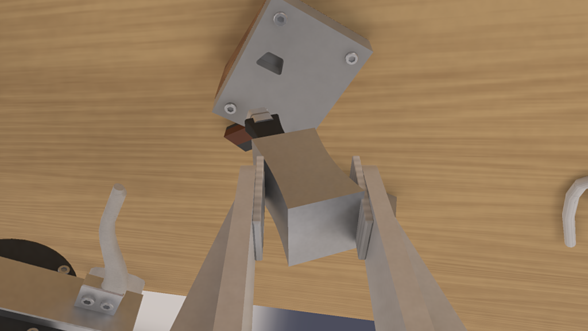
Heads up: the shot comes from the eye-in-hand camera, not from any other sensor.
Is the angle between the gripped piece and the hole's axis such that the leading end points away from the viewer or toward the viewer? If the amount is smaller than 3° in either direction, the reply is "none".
away
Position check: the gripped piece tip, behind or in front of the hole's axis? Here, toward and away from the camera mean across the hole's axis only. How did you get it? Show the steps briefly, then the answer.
Leading end at (257, 115), hole at (271, 62)
Gap along the axis ≈ 17.5 mm
Pushed straight in, it lands at (259, 88)
Its miss has a component of 27.1 px away from the viewer
Scale that way ≈ 2.47 px/mm
Offset = 27.1 / 2.47 = 11.0 mm
Final answer: behind
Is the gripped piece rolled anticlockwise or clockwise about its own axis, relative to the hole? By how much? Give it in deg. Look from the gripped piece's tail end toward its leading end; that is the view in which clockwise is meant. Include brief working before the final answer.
Across its leading end, its midline runs from (244, 117) to (270, 113)
Matched to the hole, that would run from (245, 111) to (269, 119)
So it's rolled about 29° anticlockwise
Final answer: anticlockwise, 29°
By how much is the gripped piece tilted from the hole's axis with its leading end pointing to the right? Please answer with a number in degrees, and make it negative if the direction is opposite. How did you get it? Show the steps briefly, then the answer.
Leading end at (257, 115)
50 mm back along its center line: (311, 206)
If it were straight, that would be at (248, 228)
The difference has a component of 61.6 px to the right
At about 4.04 px/mm, that's 61.6 / 4.04 = 15.2 mm
Its tail end leans asin(15.2 / 50) = 18° that way, so its leading end points to the left
Final answer: -18
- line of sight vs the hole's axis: 27°
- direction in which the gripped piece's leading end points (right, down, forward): [-0.34, -0.54, 0.77]
